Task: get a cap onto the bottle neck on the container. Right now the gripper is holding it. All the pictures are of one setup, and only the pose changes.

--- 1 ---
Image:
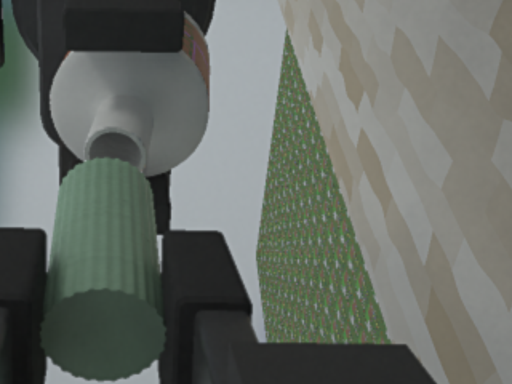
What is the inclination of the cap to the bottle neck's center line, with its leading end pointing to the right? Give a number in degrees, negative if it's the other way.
-9
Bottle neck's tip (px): [115, 155]

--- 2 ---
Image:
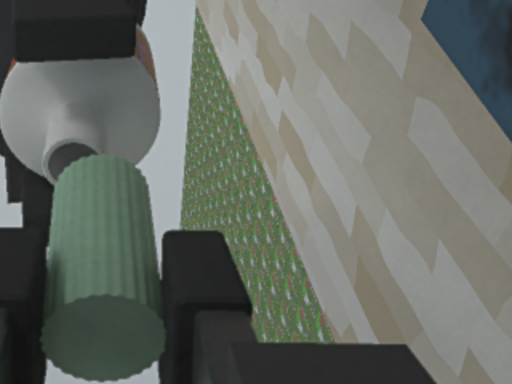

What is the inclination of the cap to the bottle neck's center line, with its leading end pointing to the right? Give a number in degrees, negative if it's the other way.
-2
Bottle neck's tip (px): [74, 165]

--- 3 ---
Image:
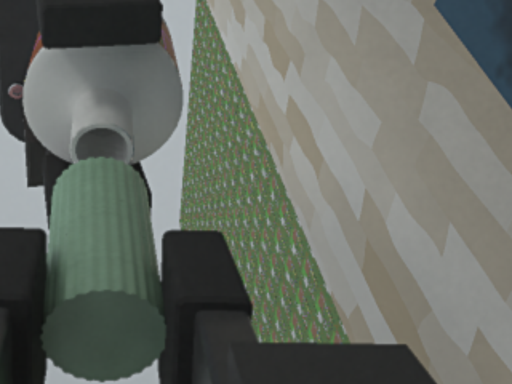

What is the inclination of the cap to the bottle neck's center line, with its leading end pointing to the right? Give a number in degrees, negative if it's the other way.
-2
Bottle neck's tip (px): [101, 150]

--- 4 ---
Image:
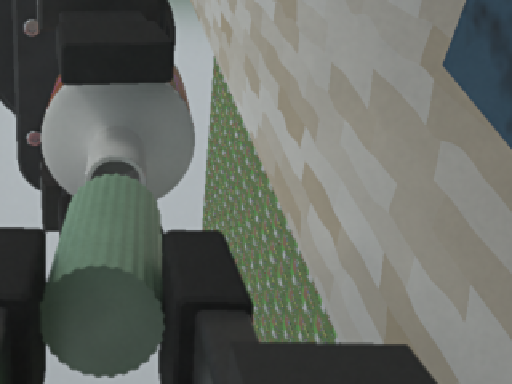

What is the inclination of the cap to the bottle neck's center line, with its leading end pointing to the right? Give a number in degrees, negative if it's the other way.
2
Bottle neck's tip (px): [115, 183]

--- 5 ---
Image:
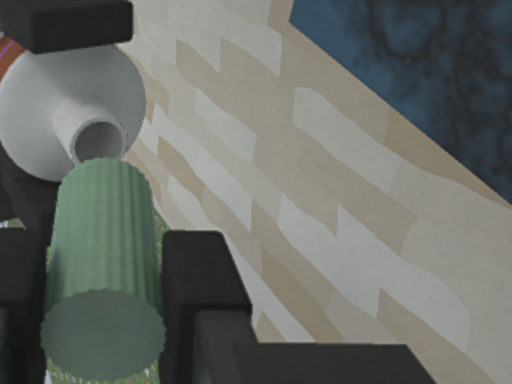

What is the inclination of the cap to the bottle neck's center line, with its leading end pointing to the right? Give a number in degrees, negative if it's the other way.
18
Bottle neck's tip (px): [99, 145]

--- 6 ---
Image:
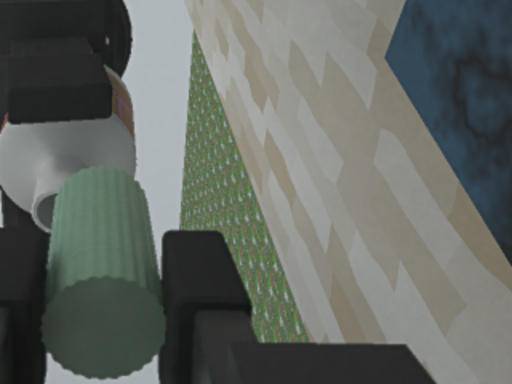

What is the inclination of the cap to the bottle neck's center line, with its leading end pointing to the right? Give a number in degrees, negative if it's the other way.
-1
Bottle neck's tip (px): [59, 212]
